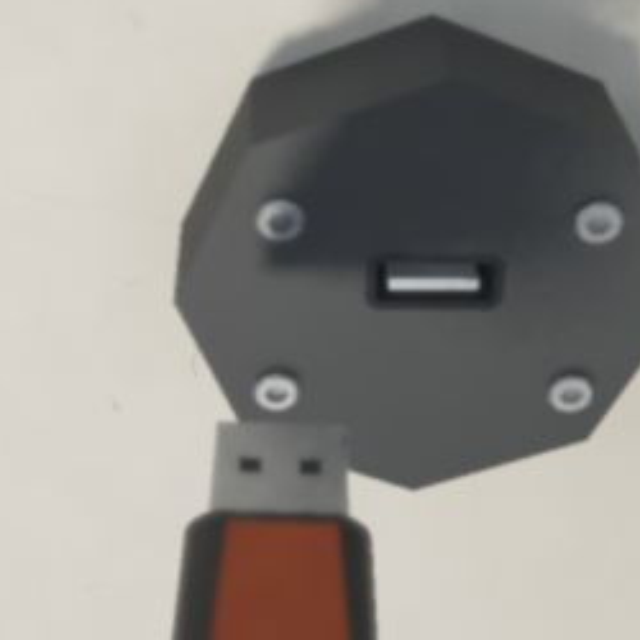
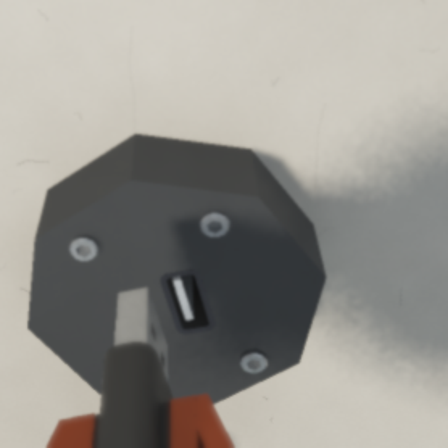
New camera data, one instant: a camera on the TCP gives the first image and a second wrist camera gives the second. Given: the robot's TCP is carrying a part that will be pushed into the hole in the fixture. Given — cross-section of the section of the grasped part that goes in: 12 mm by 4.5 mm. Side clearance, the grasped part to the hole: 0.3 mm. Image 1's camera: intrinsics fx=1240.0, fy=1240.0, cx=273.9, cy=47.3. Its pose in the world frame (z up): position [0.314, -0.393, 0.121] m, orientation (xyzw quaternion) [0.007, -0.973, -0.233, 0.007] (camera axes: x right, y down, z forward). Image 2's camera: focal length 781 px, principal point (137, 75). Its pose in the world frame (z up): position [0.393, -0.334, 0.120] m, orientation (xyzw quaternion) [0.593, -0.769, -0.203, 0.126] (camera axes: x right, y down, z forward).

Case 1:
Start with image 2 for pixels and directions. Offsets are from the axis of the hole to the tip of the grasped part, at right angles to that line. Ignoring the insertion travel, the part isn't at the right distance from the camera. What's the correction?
Move it farther from the camera.
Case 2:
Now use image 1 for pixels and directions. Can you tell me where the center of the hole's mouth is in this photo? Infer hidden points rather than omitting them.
(435, 282)
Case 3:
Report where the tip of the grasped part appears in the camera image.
(280, 440)
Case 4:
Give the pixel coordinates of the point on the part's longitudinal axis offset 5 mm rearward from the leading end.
(279, 479)
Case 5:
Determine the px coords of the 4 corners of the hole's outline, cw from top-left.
(377, 262), (496, 263), (492, 302), (374, 301)
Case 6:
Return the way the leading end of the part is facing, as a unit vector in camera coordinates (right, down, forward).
[0.03, -0.42, 0.91]
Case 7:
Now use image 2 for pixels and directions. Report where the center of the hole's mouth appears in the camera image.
(188, 302)
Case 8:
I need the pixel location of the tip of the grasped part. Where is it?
(143, 320)
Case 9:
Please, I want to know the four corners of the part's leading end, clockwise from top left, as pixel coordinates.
(117, 292), (147, 286), (168, 347), (139, 352)
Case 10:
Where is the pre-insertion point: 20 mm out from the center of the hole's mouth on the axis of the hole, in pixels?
(189, 394)
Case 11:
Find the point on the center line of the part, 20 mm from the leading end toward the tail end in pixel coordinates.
(140, 433)
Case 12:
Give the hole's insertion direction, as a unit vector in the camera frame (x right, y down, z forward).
[0.05, -0.46, 0.89]
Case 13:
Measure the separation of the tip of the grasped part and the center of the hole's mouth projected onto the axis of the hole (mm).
20 mm
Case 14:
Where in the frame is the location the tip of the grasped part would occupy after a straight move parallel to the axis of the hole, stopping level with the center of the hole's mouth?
(148, 233)
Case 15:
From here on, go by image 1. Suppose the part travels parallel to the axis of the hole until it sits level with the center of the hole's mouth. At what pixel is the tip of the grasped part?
(278, 303)
